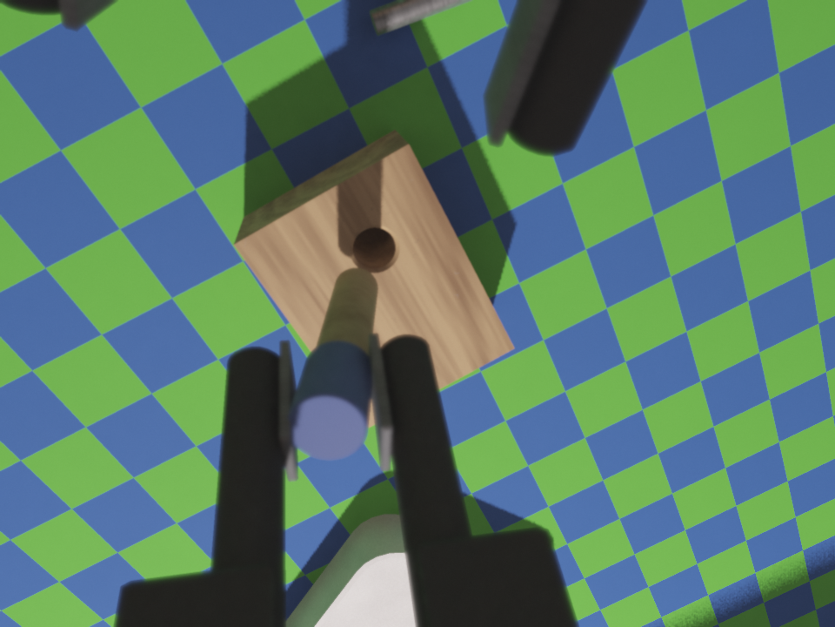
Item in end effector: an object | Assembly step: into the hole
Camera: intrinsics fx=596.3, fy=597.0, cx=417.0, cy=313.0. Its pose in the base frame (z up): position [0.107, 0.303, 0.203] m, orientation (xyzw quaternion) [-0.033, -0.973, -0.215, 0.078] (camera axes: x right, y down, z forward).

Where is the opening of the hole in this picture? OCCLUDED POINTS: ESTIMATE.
(374, 249)
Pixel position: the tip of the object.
(356, 286)
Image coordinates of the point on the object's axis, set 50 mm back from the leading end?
(339, 372)
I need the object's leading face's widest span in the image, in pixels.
36 px
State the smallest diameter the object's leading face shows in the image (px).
33 px
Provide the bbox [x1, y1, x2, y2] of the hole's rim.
[353, 228, 396, 269]
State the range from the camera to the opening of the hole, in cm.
18.4 cm
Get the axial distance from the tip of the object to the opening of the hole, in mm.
9 mm
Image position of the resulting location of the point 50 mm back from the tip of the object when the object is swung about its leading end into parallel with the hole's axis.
(373, 371)
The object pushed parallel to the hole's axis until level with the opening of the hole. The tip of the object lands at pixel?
(354, 276)
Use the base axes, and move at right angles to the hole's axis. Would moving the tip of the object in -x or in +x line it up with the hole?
-x
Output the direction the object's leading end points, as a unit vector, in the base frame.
[-0.15, 0.01, -0.99]
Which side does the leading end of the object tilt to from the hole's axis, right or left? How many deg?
right, 8 degrees
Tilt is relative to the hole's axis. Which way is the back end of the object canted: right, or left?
It's canted left.
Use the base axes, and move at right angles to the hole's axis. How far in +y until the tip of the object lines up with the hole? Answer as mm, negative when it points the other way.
-8
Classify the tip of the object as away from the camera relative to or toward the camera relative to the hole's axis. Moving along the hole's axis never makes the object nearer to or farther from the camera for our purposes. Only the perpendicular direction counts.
away
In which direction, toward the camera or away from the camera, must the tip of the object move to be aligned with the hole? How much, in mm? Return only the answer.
toward, 7 mm
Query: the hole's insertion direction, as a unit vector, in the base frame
[0.00, 0.00, -1.00]
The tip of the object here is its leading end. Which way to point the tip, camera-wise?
Toward the camera.
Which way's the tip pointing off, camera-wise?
Away from the camera.
